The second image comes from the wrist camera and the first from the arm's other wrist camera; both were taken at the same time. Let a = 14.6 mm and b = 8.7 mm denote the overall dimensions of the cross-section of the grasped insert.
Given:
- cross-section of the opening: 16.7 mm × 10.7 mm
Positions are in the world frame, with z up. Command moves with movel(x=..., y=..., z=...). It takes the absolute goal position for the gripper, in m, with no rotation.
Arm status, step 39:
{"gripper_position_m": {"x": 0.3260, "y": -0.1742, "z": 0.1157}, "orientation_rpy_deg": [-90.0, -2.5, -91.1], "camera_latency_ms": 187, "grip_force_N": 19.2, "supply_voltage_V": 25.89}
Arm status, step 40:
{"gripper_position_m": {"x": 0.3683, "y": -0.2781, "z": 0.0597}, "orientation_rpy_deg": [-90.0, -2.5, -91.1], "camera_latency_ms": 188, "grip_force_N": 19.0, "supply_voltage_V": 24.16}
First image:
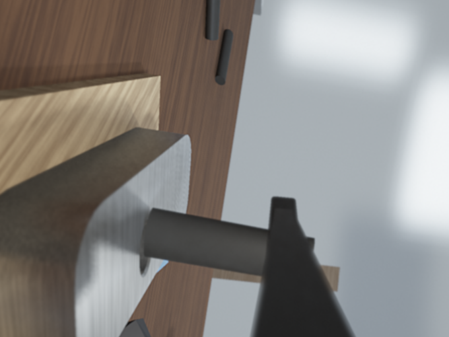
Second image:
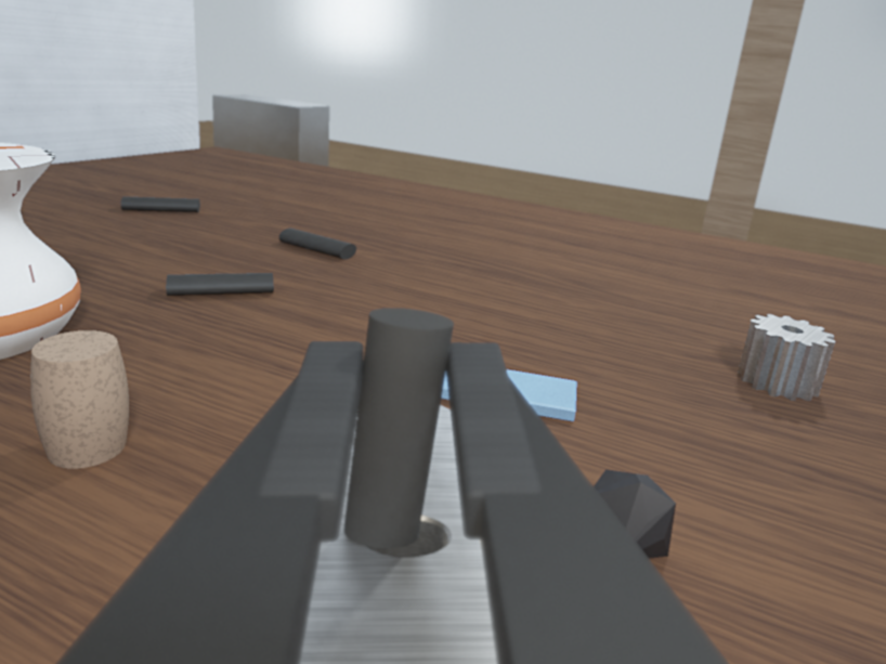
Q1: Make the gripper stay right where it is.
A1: movel(x=0.3683, y=-0.2781, z=0.0597)

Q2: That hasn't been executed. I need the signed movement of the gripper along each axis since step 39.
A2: {"x": 0.0423, "y": -0.1039, "z": -0.0560}

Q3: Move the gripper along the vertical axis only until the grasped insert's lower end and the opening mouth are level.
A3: movel(x=0.3683, y=-0.2781, z=0.0591)
